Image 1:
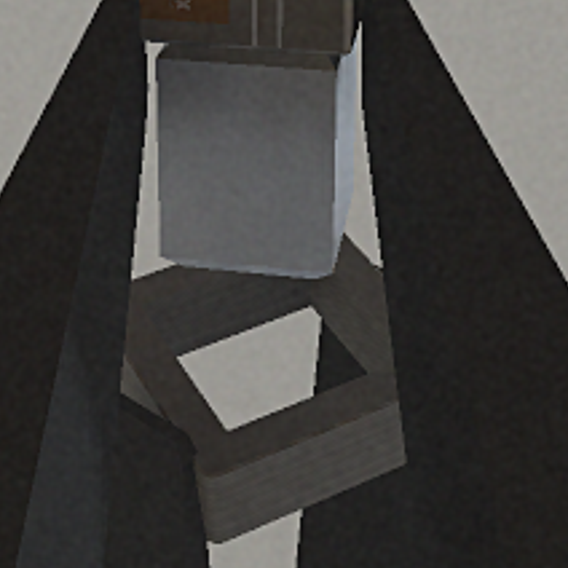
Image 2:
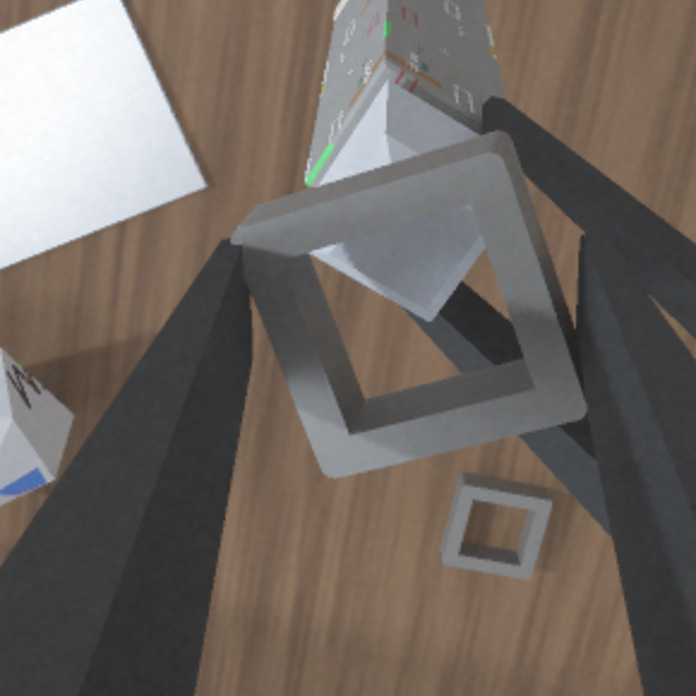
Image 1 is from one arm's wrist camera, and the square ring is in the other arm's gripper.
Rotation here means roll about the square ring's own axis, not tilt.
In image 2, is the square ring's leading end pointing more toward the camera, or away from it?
Away
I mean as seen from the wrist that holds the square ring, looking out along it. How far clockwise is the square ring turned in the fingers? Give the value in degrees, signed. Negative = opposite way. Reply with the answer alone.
-19
